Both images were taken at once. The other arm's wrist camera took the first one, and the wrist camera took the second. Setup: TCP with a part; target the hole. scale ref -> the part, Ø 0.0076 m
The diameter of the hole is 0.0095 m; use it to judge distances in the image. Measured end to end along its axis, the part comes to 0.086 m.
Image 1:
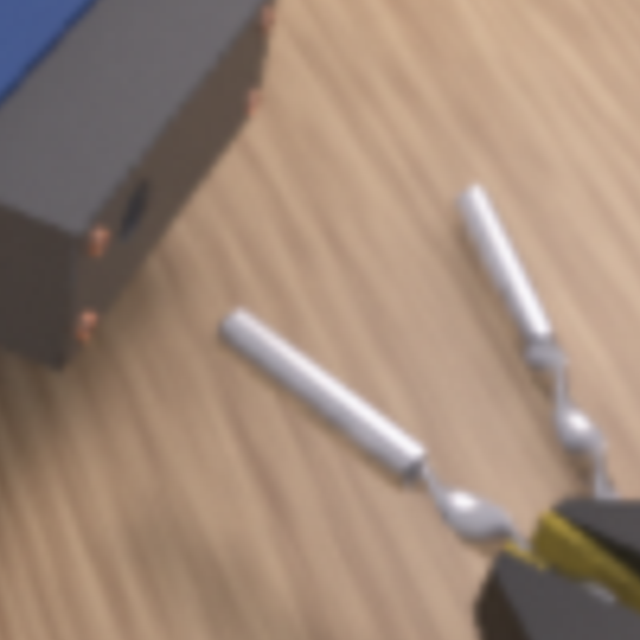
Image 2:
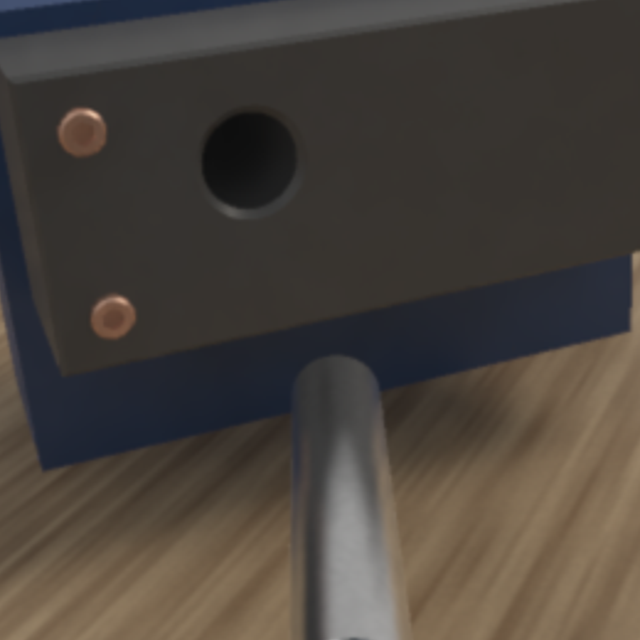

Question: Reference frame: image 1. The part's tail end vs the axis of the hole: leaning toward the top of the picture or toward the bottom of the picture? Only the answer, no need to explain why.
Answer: down
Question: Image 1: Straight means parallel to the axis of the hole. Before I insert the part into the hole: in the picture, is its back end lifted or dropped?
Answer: Dropped
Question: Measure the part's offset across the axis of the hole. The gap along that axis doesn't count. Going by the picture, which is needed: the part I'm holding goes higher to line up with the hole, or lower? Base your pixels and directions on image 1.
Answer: higher
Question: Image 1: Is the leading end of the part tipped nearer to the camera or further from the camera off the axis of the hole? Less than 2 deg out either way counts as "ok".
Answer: further
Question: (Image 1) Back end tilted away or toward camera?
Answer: toward
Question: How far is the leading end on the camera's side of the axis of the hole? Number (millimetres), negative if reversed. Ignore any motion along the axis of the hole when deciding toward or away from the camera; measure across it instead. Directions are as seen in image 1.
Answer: -11.9
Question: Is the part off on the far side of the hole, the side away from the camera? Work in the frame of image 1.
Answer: Yes
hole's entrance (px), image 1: (135, 209)
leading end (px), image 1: (227, 327)
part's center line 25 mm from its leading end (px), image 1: (347, 420)
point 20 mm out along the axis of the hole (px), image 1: (255, 258)
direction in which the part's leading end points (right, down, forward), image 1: [-0.67, -0.54, 0.50]
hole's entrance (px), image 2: (252, 163)
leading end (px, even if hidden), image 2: (335, 391)
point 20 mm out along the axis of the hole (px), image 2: (323, 220)
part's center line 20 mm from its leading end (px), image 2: (343, 518)
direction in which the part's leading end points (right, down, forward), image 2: [-0.01, -0.40, 0.92]
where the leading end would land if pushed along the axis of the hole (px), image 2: (274, 320)
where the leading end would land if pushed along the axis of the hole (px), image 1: (126, 284)
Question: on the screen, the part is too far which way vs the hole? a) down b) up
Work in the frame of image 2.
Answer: a
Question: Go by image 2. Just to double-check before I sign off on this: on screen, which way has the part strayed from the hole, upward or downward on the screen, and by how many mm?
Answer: Downward, 16.3 mm
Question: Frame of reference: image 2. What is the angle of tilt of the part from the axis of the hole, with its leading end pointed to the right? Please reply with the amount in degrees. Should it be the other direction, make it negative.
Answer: 19
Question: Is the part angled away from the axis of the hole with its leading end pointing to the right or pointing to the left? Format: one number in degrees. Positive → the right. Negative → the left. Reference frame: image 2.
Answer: 19
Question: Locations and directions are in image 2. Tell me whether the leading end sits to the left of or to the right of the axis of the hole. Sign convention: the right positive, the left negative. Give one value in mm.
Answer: 2.0
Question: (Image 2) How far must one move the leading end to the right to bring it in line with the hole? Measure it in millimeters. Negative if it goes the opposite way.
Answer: -2.0
